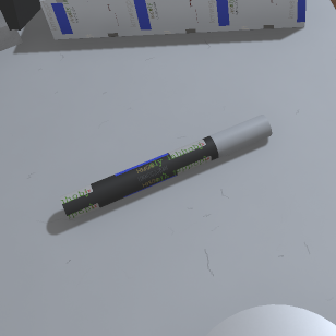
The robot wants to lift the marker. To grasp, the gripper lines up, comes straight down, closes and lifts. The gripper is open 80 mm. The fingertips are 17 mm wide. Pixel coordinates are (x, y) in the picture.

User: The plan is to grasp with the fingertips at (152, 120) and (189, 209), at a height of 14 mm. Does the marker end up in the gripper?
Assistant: No.
